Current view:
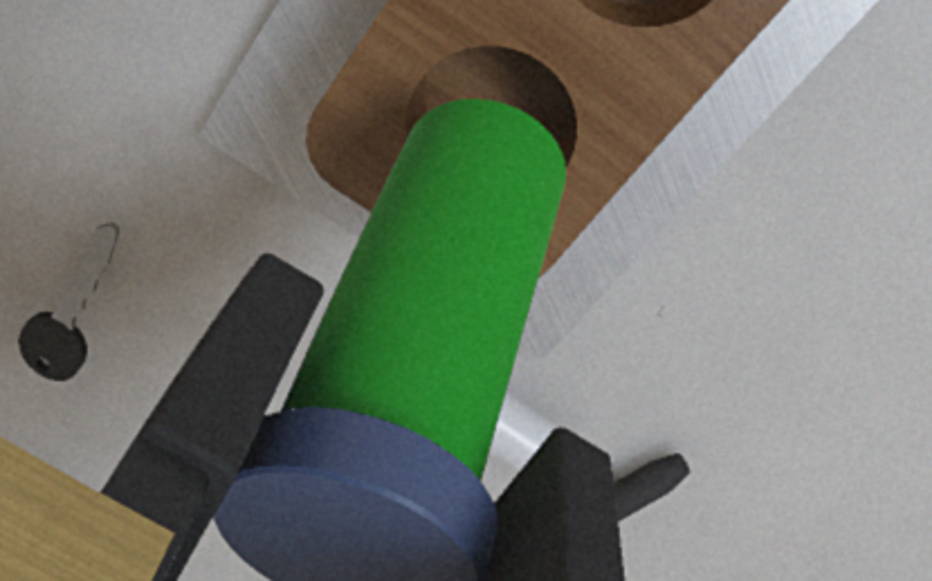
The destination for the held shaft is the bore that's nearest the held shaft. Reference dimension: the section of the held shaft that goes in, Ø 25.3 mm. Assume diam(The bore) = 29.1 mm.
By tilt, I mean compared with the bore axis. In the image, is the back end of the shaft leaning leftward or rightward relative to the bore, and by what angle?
Leftward, 3°
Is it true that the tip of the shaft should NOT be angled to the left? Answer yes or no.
no
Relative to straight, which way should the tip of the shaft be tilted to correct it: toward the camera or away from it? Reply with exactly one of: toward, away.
away
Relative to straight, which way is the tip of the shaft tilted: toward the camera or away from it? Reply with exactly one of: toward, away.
toward
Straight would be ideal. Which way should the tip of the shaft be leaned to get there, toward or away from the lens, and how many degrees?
Away from the lens, 19°
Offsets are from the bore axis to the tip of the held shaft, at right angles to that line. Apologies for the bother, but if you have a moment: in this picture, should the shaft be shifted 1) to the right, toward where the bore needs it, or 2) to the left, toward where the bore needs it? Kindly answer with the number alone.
2
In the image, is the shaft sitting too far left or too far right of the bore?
Right
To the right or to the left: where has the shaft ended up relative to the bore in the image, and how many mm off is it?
To the right, 1.0 mm
